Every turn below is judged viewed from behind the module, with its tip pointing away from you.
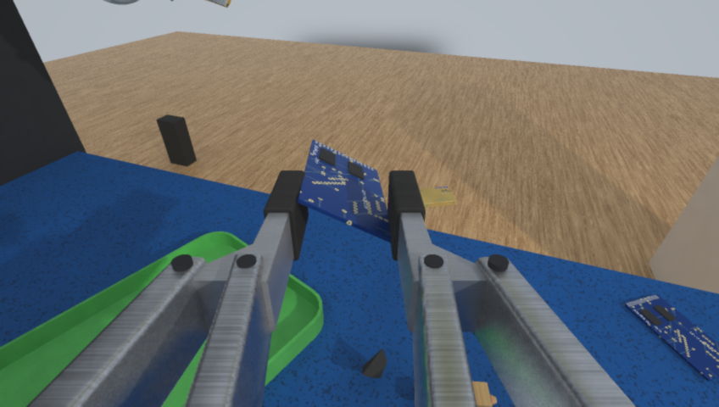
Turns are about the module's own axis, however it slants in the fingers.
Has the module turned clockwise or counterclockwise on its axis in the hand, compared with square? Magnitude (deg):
28° clockwise
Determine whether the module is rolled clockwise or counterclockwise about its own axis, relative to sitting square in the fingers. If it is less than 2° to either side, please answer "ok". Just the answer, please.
clockwise
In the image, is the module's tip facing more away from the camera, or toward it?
away
